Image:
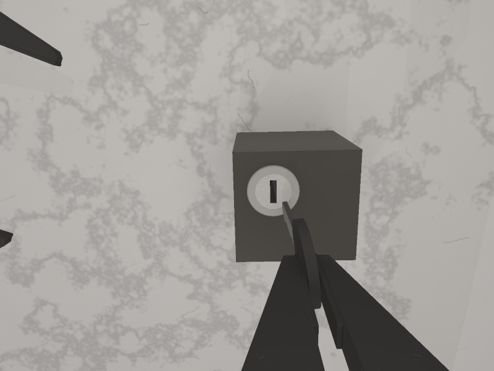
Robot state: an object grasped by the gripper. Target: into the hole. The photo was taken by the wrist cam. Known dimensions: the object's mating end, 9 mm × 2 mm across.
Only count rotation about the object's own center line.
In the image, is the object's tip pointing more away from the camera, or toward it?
Away
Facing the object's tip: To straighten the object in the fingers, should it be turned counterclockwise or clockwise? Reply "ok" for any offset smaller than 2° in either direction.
Counterclockwise
